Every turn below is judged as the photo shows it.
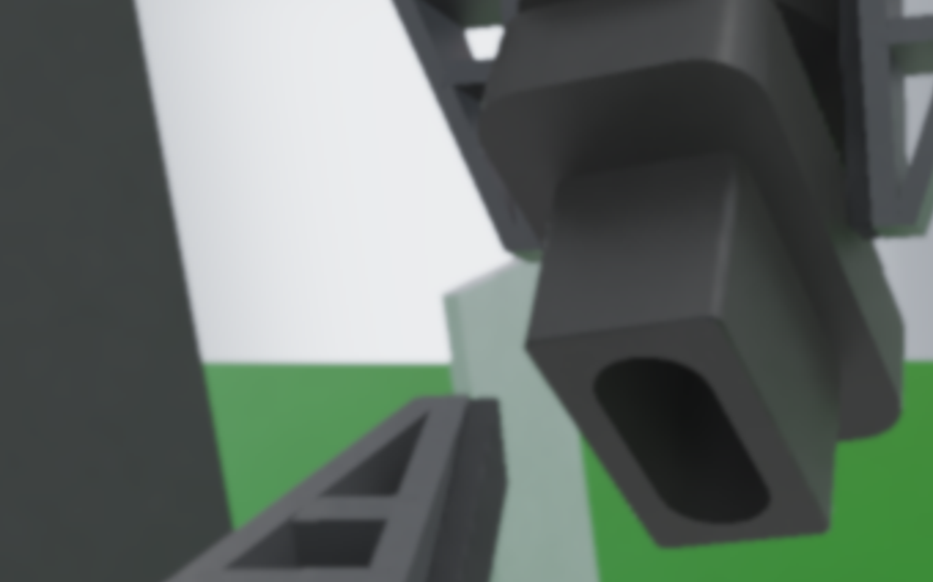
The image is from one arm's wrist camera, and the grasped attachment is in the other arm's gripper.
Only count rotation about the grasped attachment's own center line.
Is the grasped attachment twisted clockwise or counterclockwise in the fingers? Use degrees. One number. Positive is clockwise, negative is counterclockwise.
-7.0
